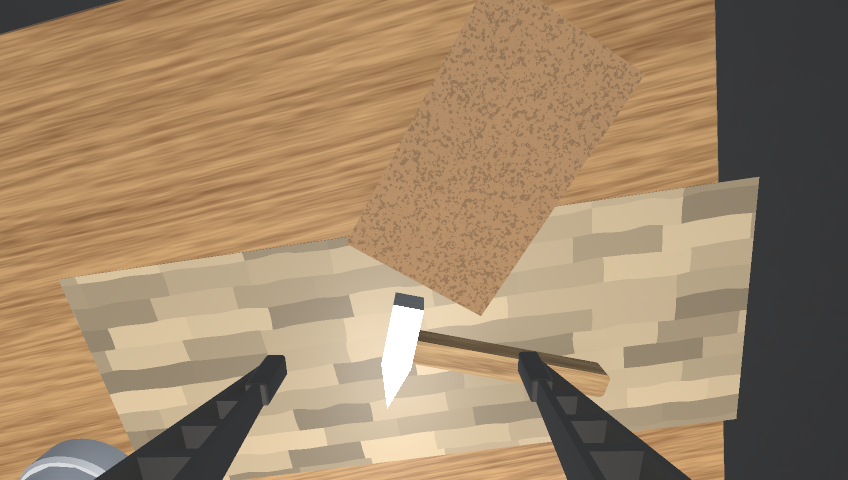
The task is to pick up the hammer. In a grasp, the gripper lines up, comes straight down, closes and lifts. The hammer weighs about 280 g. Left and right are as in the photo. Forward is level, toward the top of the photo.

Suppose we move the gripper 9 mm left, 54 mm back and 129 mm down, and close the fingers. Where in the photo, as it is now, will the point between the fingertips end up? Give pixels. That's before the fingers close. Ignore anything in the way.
[400, 324]

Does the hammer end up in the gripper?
Yes.
